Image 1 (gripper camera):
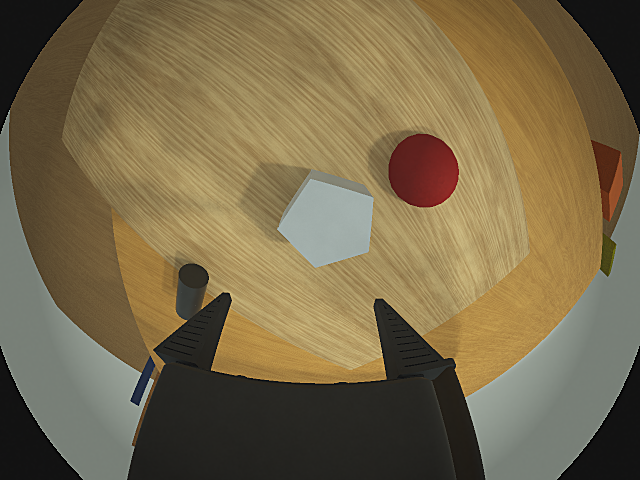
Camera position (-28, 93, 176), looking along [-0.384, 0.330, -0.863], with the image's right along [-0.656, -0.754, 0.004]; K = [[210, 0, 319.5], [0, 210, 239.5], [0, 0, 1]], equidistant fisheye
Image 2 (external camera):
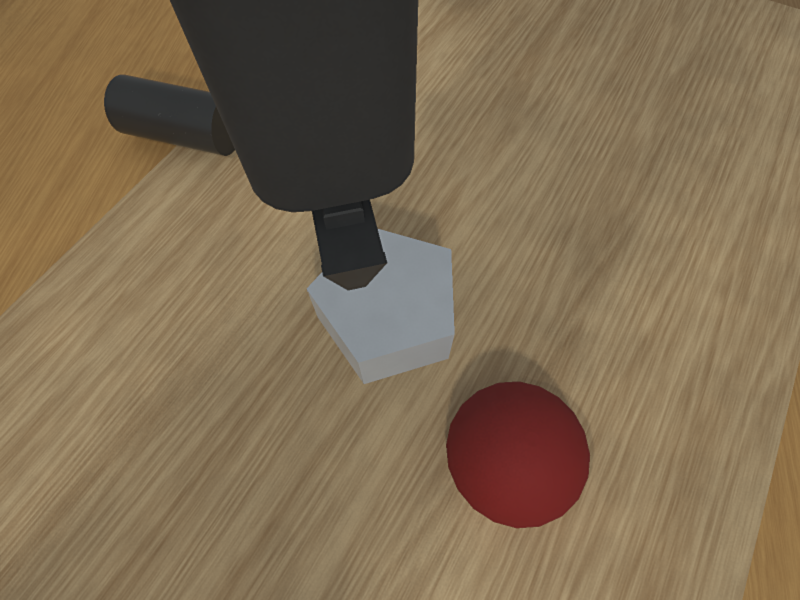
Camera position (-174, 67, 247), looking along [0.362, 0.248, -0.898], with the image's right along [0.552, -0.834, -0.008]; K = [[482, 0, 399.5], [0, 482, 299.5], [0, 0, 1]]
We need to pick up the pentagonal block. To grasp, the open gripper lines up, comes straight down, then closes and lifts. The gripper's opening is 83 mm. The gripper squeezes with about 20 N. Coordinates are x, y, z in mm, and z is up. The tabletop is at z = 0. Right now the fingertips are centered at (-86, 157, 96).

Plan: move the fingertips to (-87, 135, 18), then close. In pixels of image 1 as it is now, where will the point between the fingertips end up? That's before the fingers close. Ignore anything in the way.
(327, 218)

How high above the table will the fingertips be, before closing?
18 mm

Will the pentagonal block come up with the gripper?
Yes
